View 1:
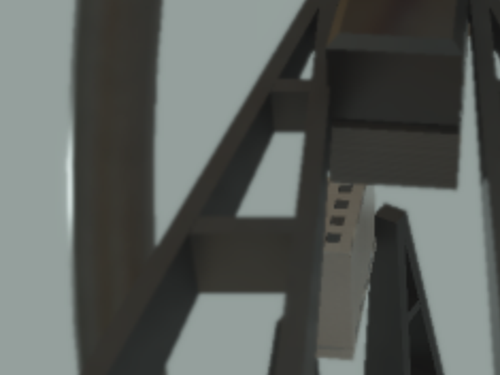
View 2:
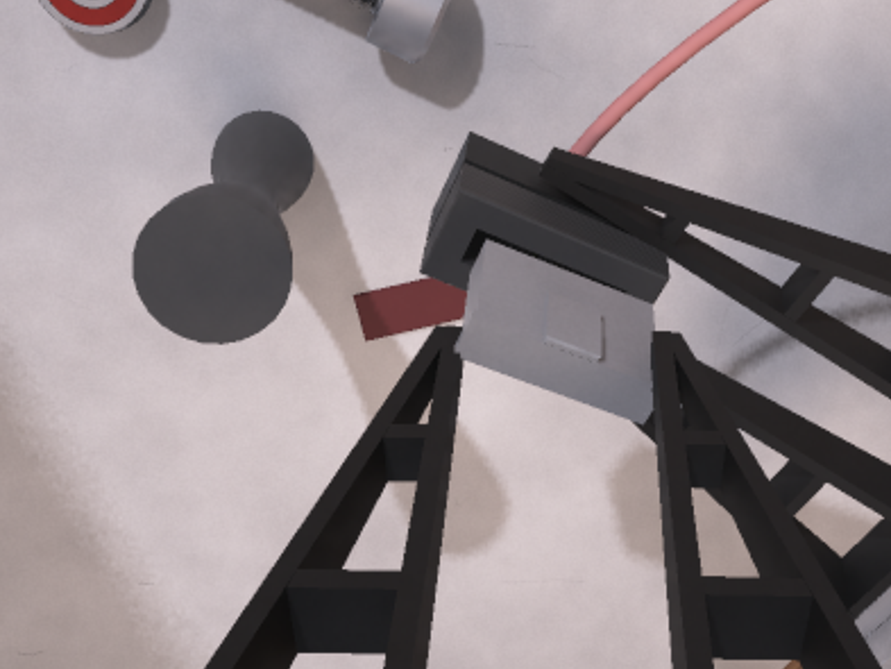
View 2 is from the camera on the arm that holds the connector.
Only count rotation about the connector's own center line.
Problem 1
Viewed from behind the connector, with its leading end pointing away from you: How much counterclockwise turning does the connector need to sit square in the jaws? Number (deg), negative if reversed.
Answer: 23
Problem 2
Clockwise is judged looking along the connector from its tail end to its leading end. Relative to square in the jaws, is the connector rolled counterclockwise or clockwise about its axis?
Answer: clockwise
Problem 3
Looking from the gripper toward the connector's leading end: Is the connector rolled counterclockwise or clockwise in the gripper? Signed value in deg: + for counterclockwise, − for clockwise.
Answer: -23
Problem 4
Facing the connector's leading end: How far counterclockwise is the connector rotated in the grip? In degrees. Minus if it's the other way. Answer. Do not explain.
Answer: 23
